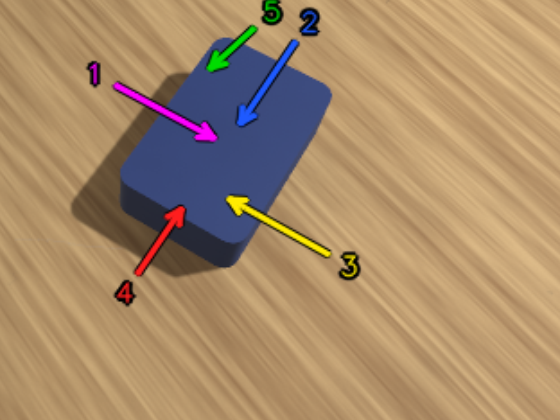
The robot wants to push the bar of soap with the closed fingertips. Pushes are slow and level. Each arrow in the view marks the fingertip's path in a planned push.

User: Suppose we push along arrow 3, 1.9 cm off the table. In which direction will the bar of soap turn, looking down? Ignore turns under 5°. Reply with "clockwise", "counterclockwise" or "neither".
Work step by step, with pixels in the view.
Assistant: The push goes from (328, 254) to (230, 199).
In the view, it goes mostly left.
The center of mass is at (225, 148). Projected to the push's height, it's at (226, 140).
The push's line passes below the center of mass.
Pushing left, below the center of mass, turns it clockwise.
Answer: clockwise
